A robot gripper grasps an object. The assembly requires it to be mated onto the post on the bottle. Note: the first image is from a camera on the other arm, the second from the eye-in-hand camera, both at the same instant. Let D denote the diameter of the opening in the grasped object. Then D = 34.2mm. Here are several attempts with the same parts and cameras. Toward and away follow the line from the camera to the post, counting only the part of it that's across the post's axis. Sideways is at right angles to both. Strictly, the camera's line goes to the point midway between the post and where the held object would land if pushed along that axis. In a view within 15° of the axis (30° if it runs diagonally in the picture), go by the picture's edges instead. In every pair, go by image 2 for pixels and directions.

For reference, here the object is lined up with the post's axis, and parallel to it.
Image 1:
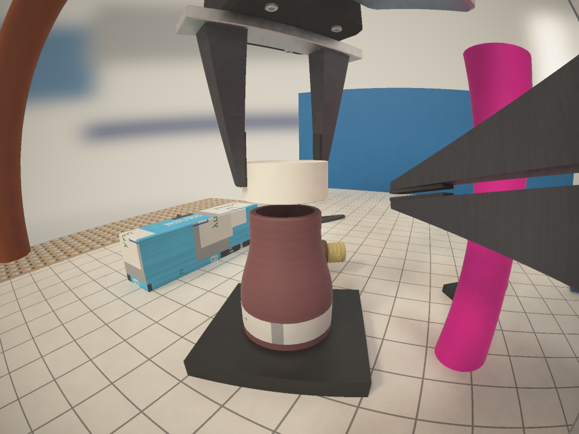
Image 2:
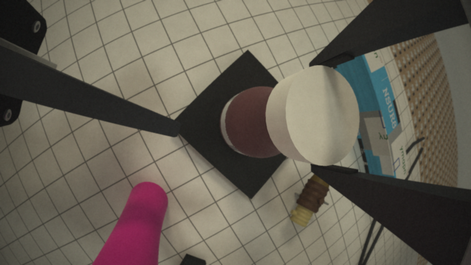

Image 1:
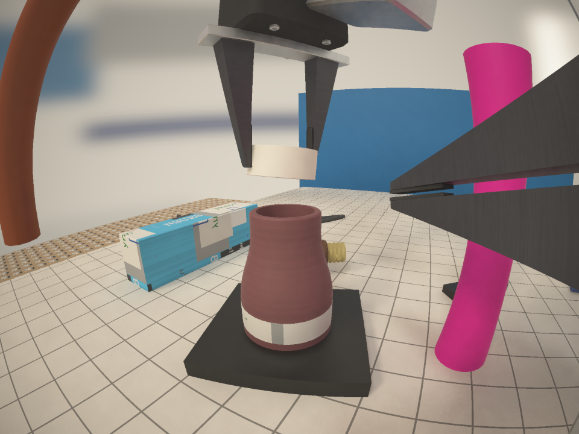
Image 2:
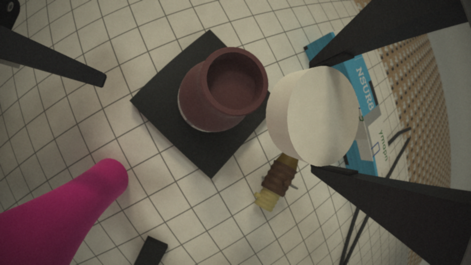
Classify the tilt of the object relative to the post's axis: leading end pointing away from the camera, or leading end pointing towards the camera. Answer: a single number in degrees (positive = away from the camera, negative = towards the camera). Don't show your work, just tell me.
2
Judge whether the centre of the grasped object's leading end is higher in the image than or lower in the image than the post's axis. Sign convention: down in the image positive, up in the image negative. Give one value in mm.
24.4
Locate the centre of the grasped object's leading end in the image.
(303, 114)
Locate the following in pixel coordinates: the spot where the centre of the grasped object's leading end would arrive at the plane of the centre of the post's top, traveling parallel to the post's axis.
(288, 116)
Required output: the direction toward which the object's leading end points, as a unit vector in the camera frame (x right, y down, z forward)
[-0.31, -0.11, 0.94]
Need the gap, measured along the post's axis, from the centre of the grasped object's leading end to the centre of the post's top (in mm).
12.6 mm

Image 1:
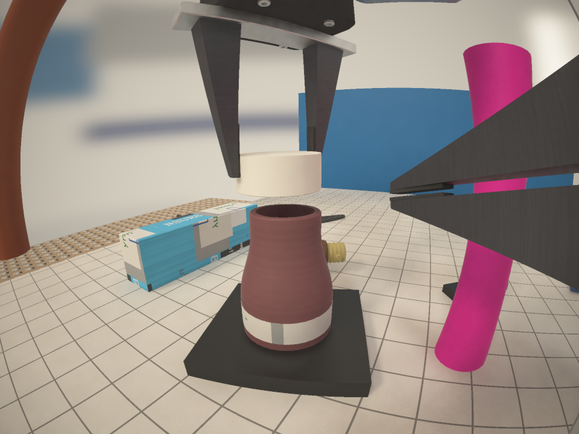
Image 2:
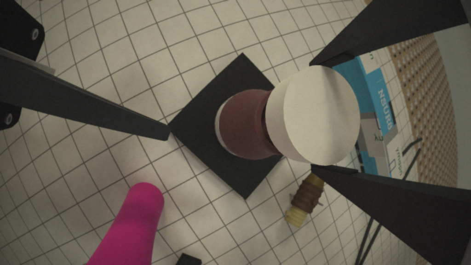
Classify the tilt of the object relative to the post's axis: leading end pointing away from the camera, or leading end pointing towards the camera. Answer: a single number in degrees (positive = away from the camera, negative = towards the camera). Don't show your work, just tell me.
2
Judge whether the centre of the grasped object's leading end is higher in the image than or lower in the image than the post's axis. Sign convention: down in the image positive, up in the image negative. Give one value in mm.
-0.6
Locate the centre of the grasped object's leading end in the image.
(304, 118)
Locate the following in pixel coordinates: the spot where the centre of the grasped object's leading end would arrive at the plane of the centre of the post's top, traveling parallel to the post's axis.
(292, 119)
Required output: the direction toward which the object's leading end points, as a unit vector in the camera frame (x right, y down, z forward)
[-0.25, 0.04, 0.97]
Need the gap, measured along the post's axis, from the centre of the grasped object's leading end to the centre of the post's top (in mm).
10.0 mm

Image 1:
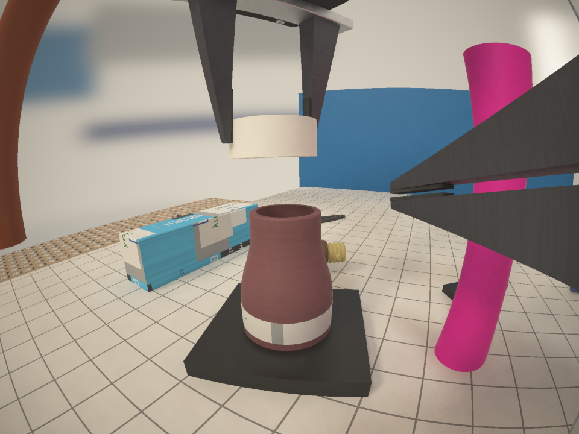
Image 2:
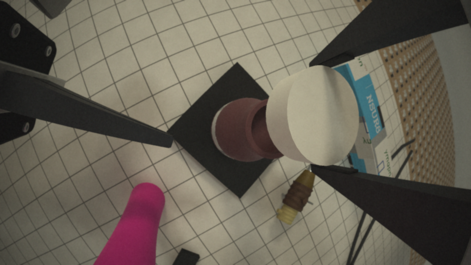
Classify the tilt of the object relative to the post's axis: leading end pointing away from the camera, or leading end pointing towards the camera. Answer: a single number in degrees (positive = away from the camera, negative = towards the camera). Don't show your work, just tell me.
-1
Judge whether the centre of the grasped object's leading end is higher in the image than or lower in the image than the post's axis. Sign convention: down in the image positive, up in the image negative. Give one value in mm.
-4.4
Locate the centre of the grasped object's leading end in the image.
(303, 117)
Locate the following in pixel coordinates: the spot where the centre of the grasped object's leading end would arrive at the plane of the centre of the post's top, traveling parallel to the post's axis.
(277, 120)
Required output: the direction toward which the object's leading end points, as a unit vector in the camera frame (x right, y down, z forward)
[-0.31, 0.00, 0.95]
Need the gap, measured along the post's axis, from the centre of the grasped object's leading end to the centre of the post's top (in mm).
24.4 mm
